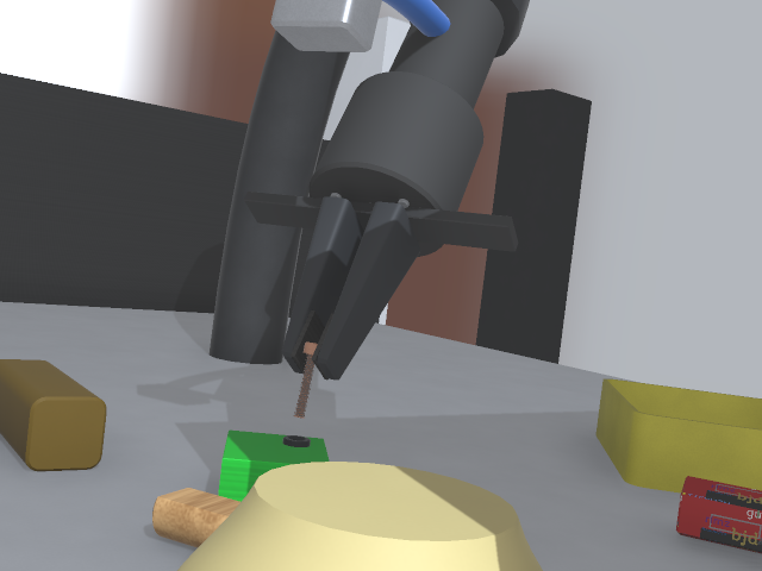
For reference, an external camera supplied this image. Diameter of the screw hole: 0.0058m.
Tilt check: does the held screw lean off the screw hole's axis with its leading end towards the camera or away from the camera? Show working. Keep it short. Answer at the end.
If it were straight, the held screw would be seen about 79° from end-on
It's seen about 87° from end-on
Its rear end leans 87 - 79 = 8° away from the camera, so its leading end points towards the camera
Answer: Towards

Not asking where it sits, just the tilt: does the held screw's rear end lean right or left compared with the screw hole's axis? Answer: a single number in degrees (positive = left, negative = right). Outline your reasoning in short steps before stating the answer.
Leading end at (299, 417)
30 mm back along its center line: (313, 346)
If it were straight, that would be at (307, 345)
The difference has a component of 6.4 px right
At about 2.42 px/mm, that's 6.4 / 2.42 = 2.6 mm
Its rear end leans asin(2.6 / 30) = 5° that way, so its leading end points left
Answer: -5

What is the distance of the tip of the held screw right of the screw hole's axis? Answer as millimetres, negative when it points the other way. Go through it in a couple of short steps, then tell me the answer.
Leading end at (299, 417), screw hole at (297, 438)
Gap along the axis ≈ 8.5 mm
Pushed straight in, it lands at (296, 437)
Its miss has a component of 0.3 px left
Scale that way ≈ 2.43 px/mm
Offset = 0.3 / 2.43 = 0.1 mm
Answer: -0.1

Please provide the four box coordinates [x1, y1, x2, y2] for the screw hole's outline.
[290, 436, 303, 440]

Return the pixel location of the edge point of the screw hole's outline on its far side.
(297, 436)

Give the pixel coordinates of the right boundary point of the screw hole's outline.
(304, 439)

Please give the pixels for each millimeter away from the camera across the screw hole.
0.5

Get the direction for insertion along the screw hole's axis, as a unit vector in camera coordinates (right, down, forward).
[-0.12, 0.99, 0.04]

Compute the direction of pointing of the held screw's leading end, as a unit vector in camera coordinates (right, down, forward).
[-0.20, 0.97, -0.11]
